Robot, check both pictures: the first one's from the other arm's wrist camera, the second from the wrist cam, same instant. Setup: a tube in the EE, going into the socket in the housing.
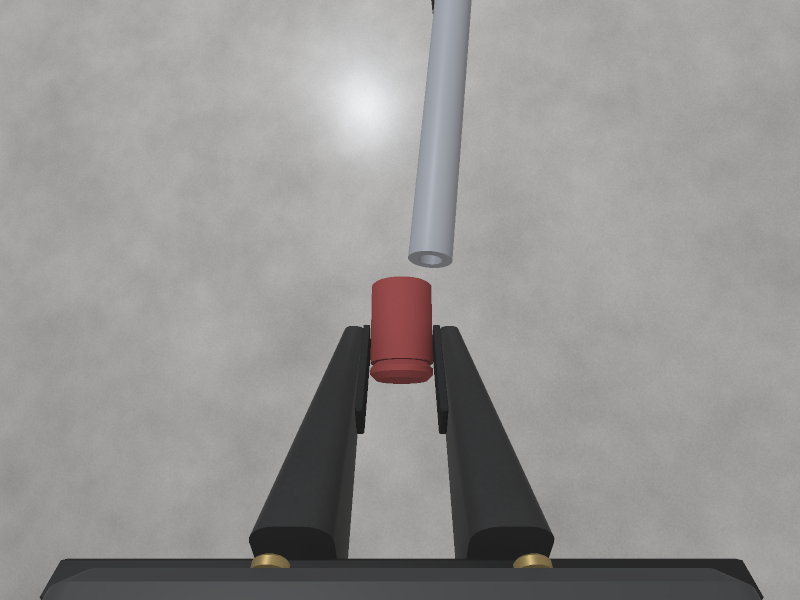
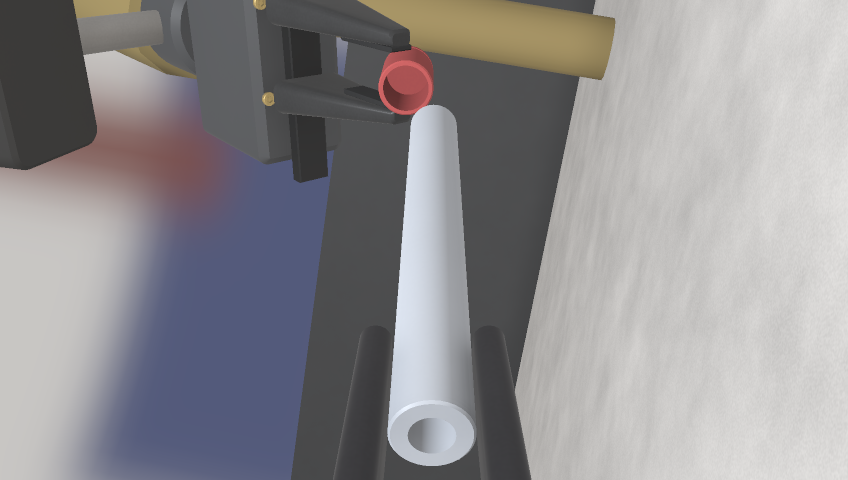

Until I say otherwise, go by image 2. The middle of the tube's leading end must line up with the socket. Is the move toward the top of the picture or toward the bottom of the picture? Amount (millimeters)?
Up, 8.3 mm
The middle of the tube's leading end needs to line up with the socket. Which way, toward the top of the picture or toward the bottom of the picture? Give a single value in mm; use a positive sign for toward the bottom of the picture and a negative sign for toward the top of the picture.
-8.3
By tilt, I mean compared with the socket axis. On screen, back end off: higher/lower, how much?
Lower, 6°
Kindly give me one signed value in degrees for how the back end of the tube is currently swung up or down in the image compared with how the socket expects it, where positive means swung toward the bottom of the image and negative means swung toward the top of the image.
+6°
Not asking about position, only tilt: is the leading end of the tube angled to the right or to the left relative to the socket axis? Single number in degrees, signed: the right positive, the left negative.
0
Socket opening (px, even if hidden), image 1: (401, 286)
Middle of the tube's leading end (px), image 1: (430, 259)
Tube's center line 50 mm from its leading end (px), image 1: (442, 115)
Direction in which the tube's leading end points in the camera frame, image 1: [-0.10, 0.95, -0.30]
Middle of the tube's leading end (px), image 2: (433, 126)
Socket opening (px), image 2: (405, 88)
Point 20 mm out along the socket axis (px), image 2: (403, 105)
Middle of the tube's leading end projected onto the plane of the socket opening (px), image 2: (433, 116)
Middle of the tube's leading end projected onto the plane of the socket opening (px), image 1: (430, 295)
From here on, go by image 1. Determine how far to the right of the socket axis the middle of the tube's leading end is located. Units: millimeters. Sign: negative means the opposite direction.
8.0
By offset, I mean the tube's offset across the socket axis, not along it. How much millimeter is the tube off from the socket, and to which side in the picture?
8.0 mm to the right
